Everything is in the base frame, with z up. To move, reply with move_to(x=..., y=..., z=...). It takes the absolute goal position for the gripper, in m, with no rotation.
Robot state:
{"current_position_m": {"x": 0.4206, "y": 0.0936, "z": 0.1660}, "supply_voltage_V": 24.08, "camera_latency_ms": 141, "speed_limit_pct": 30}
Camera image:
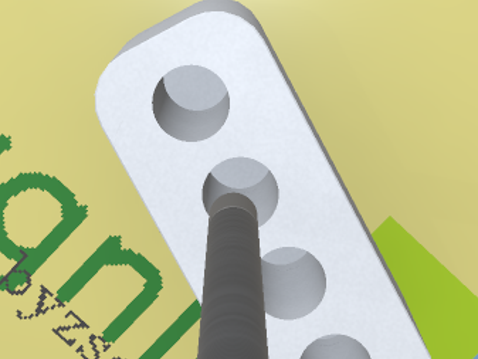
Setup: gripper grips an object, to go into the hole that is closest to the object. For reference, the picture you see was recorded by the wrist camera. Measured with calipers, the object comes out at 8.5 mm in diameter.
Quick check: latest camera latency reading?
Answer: 141 ms
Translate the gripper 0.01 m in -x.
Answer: move_to(x=0.4106, y=0.0936, z=0.1660)
